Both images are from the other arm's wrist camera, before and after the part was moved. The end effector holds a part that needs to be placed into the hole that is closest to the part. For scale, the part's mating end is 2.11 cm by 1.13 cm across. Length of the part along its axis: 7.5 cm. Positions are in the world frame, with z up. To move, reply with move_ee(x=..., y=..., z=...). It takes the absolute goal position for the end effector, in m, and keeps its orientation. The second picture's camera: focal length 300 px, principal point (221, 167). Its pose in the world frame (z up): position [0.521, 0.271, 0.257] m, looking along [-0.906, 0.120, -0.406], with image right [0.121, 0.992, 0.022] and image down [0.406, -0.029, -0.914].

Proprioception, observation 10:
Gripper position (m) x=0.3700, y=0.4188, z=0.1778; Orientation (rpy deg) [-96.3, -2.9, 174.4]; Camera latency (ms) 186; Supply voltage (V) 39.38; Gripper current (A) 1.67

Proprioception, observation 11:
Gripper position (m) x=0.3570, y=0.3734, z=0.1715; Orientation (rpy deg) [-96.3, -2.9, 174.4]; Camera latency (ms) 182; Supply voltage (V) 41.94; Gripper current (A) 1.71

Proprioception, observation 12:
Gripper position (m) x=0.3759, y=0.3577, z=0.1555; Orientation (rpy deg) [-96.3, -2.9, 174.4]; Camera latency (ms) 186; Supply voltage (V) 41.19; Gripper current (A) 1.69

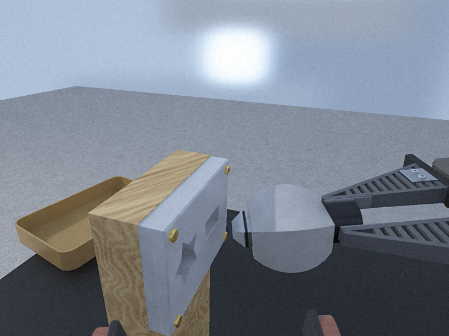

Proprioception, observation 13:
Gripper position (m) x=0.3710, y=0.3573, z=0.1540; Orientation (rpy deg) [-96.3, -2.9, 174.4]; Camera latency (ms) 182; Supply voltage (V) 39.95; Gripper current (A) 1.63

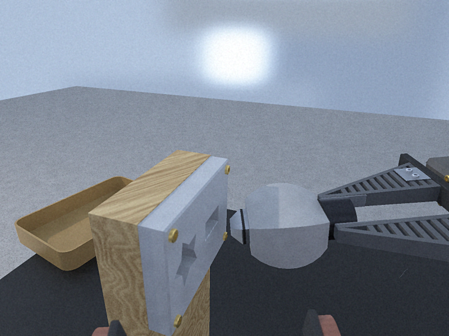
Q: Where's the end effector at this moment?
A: x=0.3710, y=0.3573, z=0.1540
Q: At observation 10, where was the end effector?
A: x=0.3700, y=0.4188, z=0.1778
